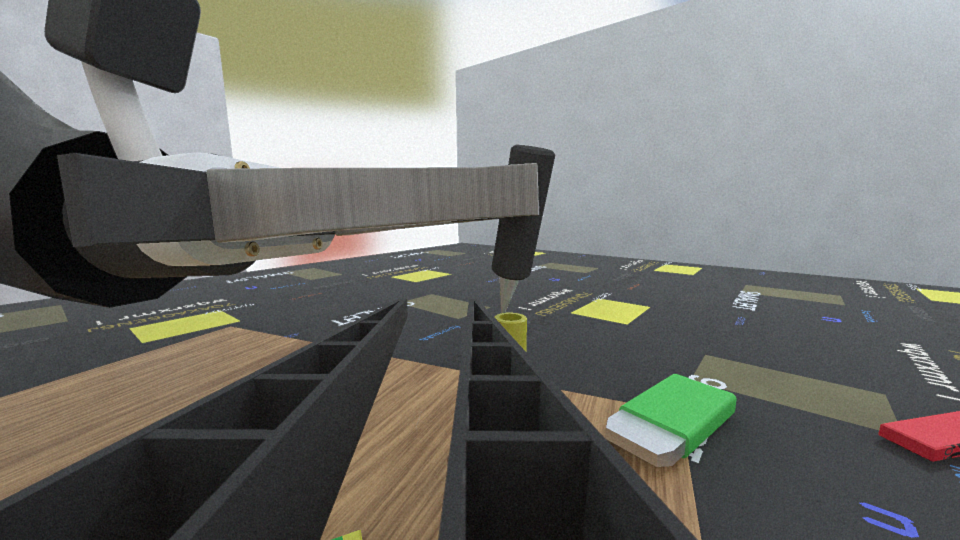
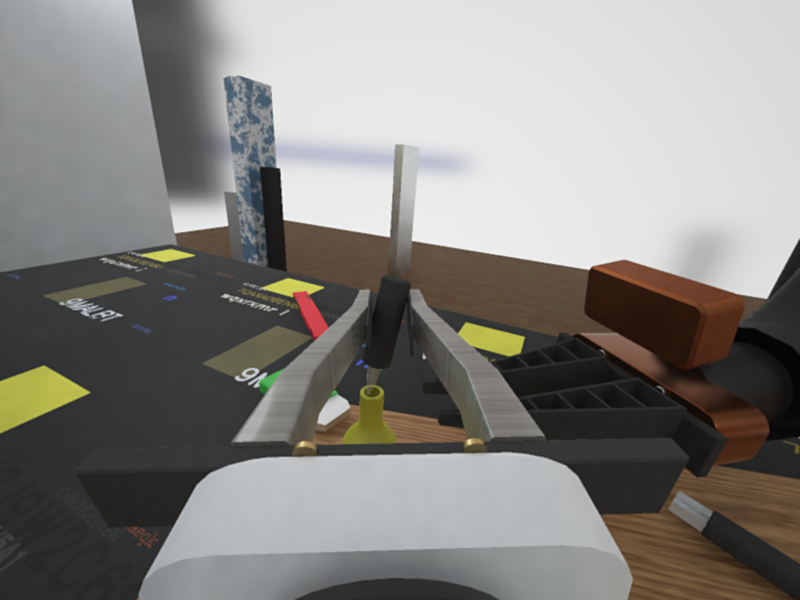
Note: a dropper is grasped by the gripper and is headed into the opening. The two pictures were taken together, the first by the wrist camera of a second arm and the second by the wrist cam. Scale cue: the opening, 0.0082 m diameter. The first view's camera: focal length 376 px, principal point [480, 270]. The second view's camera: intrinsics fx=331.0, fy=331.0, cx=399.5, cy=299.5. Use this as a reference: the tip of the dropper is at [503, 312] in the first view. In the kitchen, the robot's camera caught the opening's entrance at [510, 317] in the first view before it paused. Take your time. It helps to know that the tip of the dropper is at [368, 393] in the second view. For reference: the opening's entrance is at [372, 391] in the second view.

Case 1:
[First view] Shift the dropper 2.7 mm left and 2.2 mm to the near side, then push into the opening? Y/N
No. That move goes the wrong way. Swing the dropper's upper end 9 degrees left and 12 degrees to the far side, pivoting on its tip. Move the dropper 2.7 mm right and 2.2 mm to the near side. Then guide it straight in.
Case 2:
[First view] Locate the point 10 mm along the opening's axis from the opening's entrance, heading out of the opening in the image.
[510, 290]
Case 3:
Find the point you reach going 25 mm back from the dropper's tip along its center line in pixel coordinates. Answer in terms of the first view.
[514, 248]
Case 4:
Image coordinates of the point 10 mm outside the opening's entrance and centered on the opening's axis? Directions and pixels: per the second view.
[372, 374]
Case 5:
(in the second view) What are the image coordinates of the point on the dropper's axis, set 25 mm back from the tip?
[380, 345]
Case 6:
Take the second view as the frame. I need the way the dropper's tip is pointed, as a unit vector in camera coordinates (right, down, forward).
[-0.25, 0.95, 0.18]
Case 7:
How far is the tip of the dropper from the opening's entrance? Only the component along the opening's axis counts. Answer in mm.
1.1 mm
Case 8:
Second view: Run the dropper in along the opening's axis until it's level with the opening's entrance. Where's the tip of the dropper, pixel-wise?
[368, 395]
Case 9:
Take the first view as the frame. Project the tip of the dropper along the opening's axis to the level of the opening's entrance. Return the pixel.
[503, 315]
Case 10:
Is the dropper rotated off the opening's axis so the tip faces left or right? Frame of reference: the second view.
Left
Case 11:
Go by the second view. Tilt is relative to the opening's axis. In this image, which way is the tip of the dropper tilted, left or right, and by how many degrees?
Left, 11 degrees
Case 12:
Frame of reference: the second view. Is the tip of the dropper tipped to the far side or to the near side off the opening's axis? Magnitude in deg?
11 degrees to the near side
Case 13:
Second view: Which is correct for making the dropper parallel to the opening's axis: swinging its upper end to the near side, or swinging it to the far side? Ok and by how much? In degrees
11 degrees to the near side
